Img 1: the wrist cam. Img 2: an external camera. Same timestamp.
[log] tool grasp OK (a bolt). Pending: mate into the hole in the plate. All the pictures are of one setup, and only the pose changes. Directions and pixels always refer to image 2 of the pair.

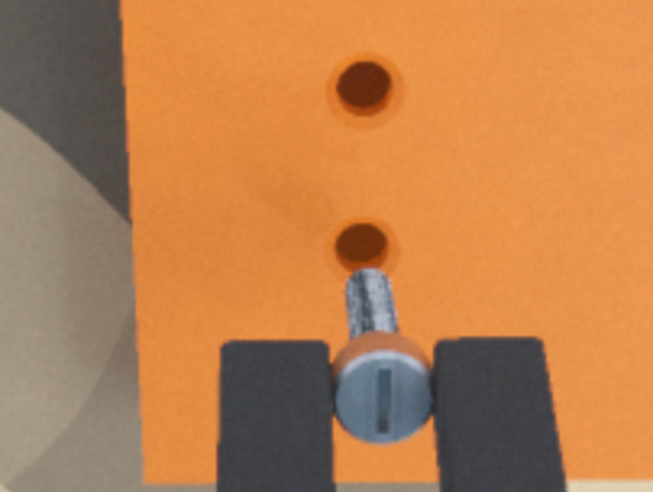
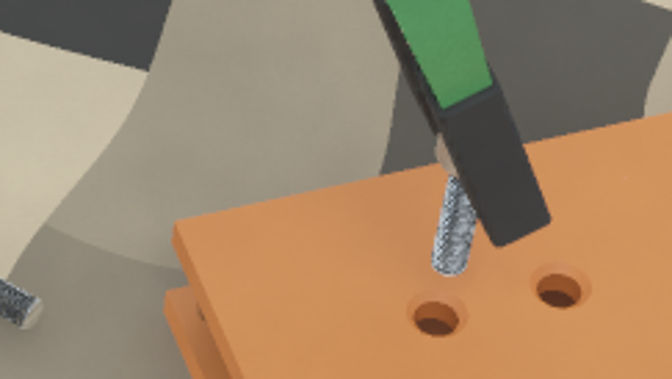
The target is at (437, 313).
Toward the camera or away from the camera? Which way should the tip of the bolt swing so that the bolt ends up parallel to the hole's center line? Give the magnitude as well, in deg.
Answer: 0 degrees
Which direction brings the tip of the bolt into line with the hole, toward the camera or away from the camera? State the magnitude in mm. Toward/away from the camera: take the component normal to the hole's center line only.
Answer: 0.0 mm
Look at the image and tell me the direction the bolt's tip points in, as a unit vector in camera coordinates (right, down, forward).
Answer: [0.01, 0.60, 0.80]
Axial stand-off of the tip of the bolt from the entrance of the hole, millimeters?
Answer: 10.8 mm

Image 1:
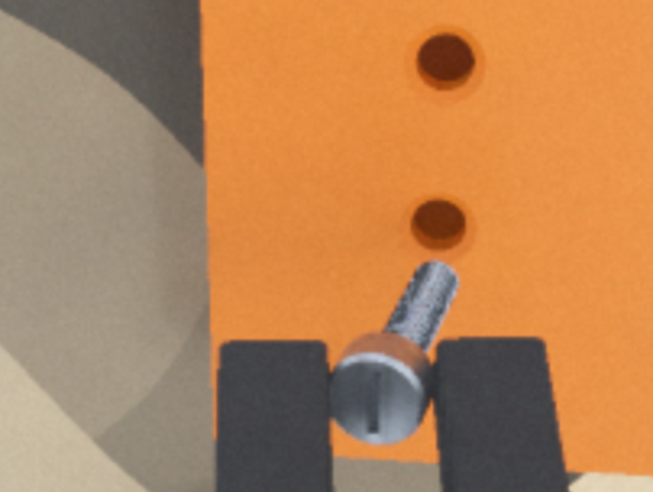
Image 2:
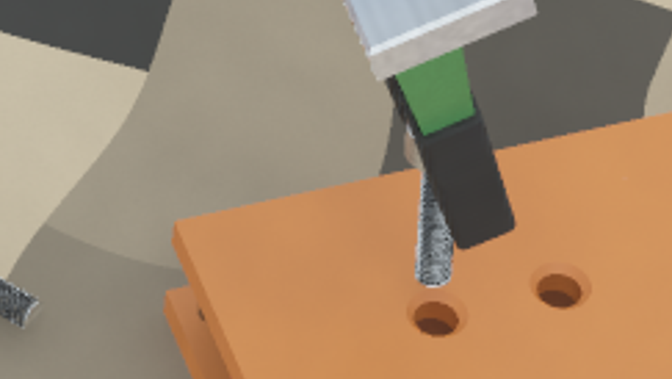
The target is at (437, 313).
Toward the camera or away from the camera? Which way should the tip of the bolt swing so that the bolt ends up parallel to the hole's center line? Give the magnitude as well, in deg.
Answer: away, 7 degrees
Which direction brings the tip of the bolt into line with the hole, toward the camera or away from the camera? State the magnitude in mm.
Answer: away, 1.4 mm
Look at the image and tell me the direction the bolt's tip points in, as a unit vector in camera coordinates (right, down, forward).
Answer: [0.08, 0.70, 0.70]
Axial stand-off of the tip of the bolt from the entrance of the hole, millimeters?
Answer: 9.2 mm

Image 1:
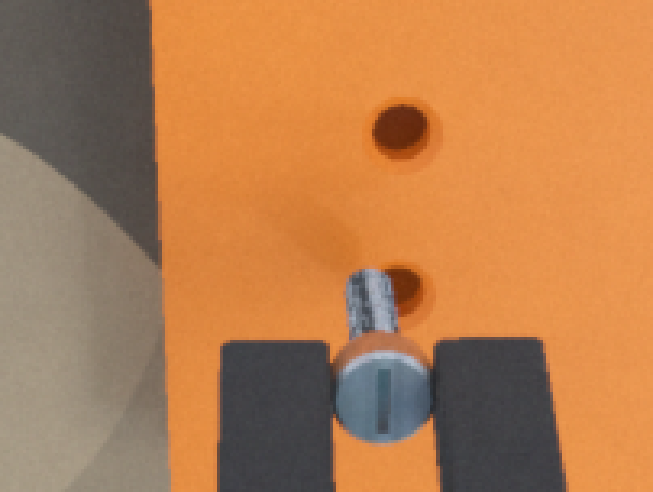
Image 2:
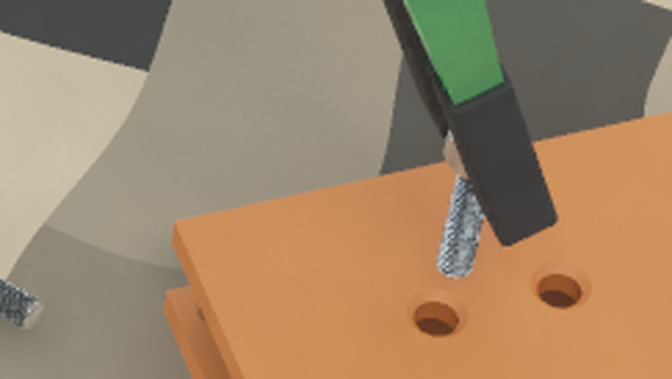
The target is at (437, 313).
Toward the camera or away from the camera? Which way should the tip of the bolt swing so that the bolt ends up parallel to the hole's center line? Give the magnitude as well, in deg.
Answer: away, 1 degree
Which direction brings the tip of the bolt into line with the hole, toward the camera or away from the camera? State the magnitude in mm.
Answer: toward, 4.8 mm
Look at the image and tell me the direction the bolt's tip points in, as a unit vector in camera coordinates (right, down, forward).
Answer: [0.00, 0.62, 0.79]
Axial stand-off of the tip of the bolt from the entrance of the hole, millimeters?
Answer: 5.0 mm

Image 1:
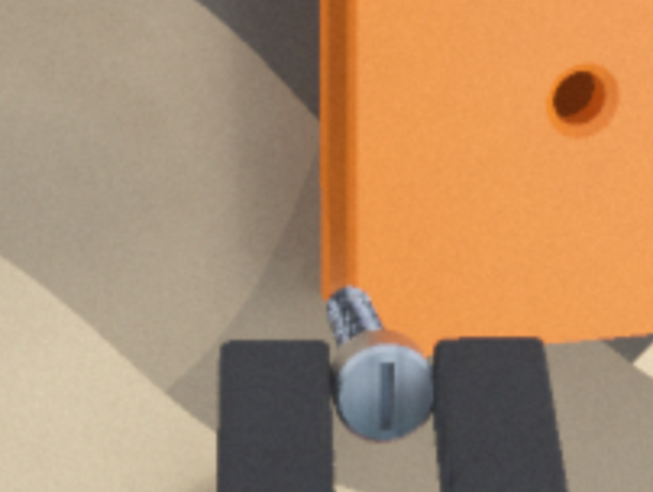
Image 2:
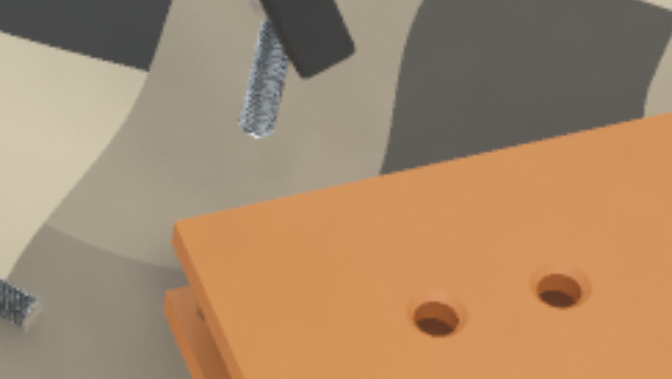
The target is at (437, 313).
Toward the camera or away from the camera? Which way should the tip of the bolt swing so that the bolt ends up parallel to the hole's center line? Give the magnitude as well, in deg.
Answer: away, 7 degrees
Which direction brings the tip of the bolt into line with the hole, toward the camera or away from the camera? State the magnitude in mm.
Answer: toward, 17.5 mm
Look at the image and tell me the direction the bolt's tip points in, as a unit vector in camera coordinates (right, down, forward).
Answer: [-0.07, 0.68, 0.73]
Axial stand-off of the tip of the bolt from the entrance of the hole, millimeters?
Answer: 12.0 mm

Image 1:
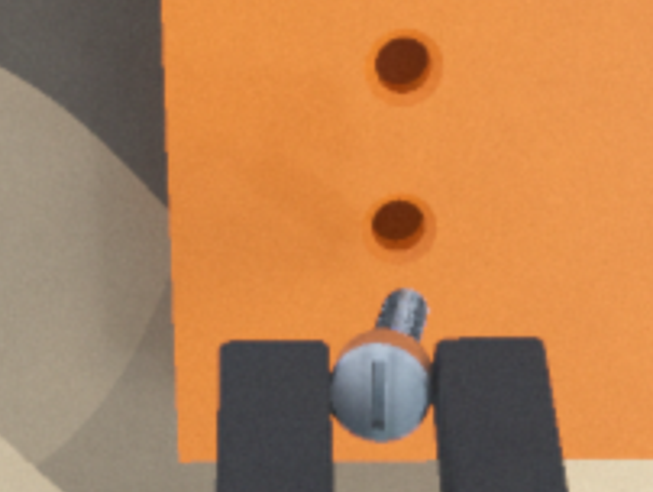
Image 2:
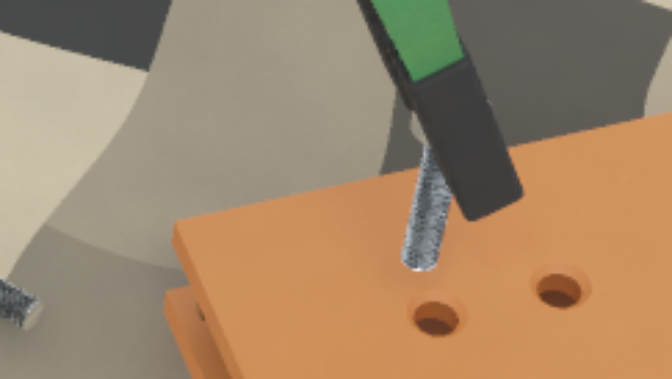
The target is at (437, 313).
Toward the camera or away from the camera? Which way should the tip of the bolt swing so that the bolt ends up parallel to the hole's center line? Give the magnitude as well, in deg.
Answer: away, 11 degrees
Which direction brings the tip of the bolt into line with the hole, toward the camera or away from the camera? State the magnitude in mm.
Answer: away, 2.1 mm
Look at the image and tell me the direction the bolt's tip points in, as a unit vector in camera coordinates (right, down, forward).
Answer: [-0.04, 0.74, 0.67]
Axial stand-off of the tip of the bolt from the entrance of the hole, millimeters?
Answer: 12.5 mm
